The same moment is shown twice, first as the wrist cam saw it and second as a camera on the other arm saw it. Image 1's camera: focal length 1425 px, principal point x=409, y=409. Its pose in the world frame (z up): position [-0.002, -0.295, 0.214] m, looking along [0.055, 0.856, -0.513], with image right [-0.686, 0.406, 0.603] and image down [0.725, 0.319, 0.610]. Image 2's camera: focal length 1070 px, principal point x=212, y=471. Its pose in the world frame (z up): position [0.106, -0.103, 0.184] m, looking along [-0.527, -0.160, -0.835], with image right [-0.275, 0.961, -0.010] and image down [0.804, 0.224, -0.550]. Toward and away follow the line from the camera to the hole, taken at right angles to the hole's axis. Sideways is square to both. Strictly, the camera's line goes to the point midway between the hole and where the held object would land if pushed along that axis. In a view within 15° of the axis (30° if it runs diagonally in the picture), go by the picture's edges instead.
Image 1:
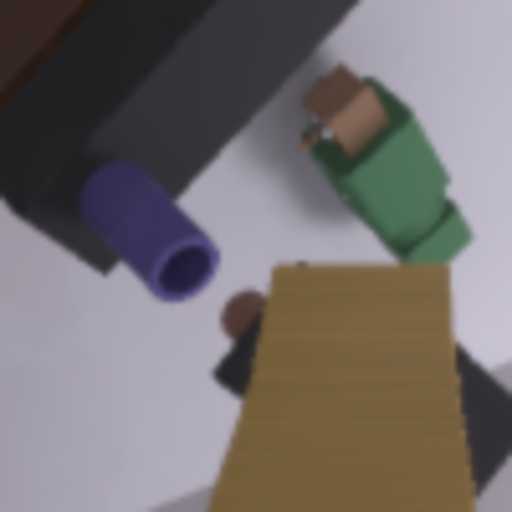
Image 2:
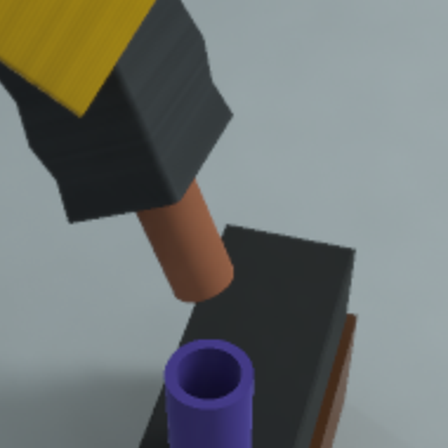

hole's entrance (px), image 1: x=185, y=270
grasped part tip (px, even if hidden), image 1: x=245, y=316
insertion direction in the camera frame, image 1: [-0.60, -0.61, 0.51]
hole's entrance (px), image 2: x=208, y=373
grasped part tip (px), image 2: x=204, y=284
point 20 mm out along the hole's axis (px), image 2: x=206, y=270
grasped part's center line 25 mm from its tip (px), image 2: x=123, y=102
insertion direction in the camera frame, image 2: [0.01, 0.55, 0.83]
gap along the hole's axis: 15 mm
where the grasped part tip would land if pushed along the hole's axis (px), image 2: x=206, y=361
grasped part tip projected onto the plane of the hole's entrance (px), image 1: x=191, y=258
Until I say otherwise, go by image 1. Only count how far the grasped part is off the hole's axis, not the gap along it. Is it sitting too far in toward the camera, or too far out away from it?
Too far in toward the camera
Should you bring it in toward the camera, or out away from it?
Out away from it
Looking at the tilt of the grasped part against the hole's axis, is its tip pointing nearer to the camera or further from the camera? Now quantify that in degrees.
further, 25°
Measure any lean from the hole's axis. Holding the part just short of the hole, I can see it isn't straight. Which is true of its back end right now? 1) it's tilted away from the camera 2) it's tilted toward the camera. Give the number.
2
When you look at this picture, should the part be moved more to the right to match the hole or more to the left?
left
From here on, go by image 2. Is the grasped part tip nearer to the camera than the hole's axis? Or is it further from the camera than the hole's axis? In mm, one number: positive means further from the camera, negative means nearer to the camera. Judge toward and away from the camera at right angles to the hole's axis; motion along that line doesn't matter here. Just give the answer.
2
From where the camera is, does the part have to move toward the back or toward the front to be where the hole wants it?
front
